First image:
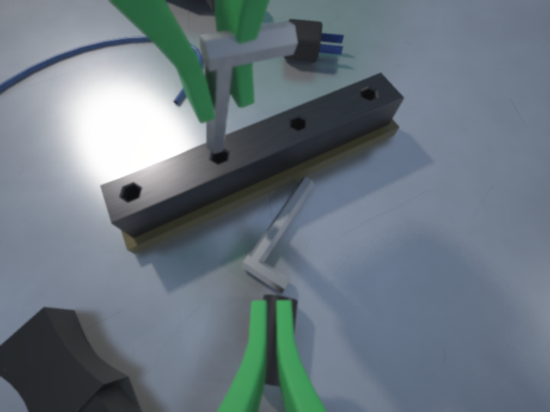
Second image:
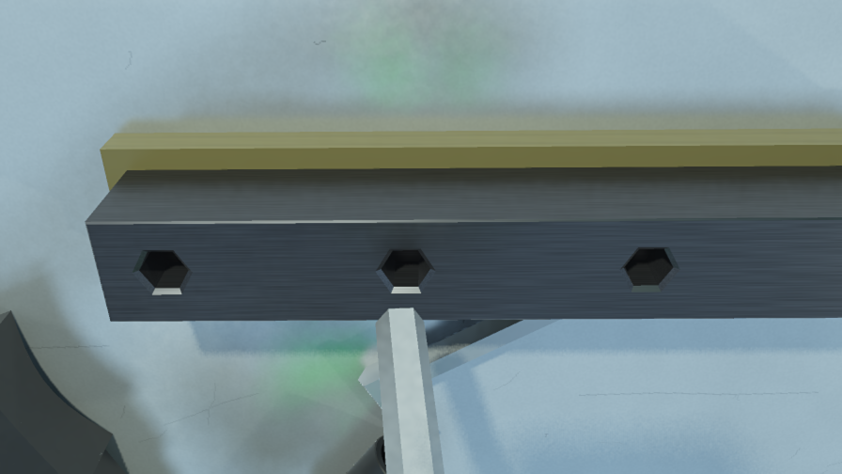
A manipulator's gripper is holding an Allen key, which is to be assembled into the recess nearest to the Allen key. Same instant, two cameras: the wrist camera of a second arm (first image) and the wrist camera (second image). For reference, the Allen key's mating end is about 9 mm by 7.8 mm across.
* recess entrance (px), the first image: (219, 155)
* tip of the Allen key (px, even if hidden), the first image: (215, 145)
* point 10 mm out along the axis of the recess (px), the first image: (216, 144)
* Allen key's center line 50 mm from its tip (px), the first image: (218, 79)
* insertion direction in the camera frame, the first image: [0.00, 0.41, 0.91]
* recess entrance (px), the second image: (405, 271)
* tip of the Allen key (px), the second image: (399, 320)
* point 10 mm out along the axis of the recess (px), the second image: (404, 300)
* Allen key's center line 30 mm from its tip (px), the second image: (415, 469)
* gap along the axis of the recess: 12.5 mm
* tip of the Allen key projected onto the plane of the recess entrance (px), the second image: (401, 282)
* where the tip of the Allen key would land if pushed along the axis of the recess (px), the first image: (219, 160)
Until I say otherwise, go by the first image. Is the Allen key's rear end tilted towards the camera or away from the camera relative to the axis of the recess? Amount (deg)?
towards, 14 degrees
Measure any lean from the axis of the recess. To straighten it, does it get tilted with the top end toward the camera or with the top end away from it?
Top away
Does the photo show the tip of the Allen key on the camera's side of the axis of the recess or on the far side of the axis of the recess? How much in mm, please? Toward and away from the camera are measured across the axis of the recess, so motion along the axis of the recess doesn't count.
camera's side, 2.8 mm
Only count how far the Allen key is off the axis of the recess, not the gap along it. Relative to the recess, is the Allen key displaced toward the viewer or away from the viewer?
Toward the viewer
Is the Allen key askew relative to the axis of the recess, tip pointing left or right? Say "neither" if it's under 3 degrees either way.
left
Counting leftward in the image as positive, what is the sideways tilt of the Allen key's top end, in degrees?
-8°
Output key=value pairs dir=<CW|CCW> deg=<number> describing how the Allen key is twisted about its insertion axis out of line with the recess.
dir=CW deg=4
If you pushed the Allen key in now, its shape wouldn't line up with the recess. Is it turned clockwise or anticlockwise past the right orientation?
It's turned clockwise past it.
